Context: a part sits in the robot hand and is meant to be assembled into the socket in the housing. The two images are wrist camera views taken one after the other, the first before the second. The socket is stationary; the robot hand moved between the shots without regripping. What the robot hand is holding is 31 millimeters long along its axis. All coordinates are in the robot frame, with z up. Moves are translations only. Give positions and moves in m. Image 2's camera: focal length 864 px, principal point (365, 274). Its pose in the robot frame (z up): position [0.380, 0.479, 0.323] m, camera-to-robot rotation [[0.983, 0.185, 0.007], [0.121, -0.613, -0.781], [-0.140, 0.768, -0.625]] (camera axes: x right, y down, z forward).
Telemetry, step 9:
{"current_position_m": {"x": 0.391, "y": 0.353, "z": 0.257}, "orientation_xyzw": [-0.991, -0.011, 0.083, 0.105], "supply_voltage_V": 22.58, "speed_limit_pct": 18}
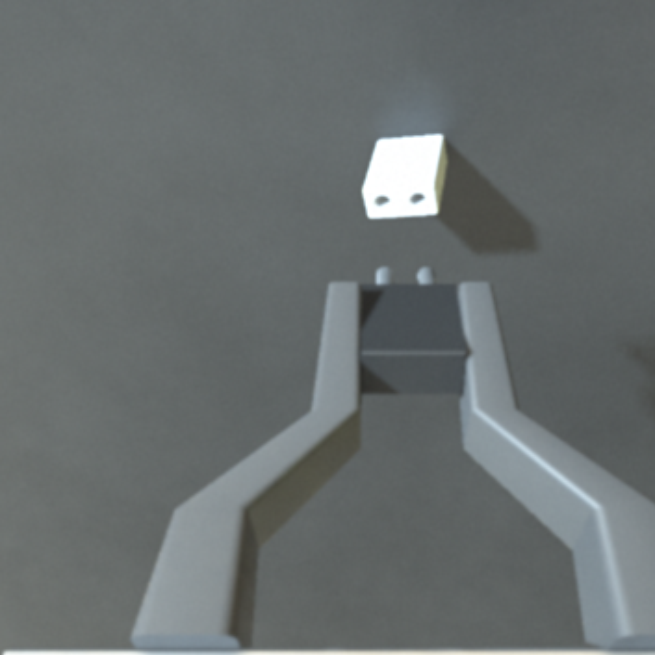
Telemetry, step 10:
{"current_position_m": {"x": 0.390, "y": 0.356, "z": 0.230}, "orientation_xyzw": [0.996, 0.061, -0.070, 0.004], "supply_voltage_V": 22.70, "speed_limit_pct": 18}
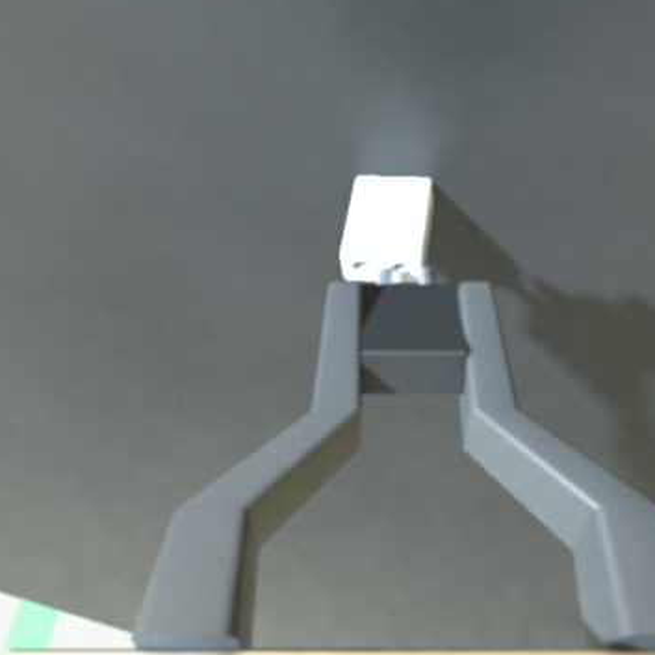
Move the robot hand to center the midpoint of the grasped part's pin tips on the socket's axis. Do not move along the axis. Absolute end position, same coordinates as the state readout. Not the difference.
{"x": 0.385, "y": 0.353, "z": 0.230}

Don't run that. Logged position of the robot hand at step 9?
{"x": 0.391, "y": 0.353, "z": 0.257}

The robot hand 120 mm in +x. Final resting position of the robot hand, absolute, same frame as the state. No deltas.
{"x": 0.510, "y": 0.356, "z": 0.230}
